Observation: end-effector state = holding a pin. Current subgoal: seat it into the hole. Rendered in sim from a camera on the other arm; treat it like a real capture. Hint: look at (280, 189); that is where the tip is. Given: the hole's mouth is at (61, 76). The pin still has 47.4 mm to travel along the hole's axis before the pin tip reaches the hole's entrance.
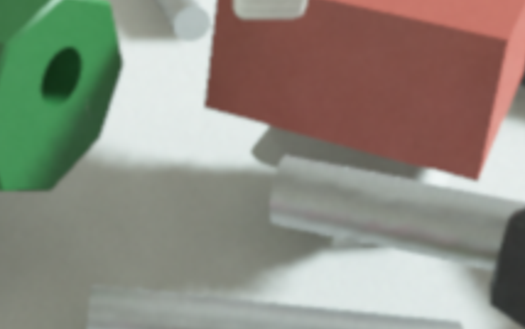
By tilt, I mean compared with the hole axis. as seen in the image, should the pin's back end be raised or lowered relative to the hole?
it should be lowered.

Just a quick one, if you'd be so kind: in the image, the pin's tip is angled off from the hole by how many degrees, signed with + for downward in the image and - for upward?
+11°

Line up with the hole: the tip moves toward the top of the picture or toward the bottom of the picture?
Up

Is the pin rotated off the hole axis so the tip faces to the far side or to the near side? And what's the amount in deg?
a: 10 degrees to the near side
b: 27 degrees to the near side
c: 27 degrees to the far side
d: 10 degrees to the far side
a

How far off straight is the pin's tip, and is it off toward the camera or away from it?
10°, toward the camera

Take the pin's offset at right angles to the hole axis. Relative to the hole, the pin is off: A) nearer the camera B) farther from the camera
B

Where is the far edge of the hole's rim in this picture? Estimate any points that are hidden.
(77, 83)

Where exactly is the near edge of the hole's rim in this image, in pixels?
(44, 69)

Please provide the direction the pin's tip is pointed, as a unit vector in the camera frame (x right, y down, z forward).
[-0.91, -0.14, 0.39]

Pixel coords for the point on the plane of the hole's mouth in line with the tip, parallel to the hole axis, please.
(58, 94)

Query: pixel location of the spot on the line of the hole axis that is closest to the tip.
(284, 169)
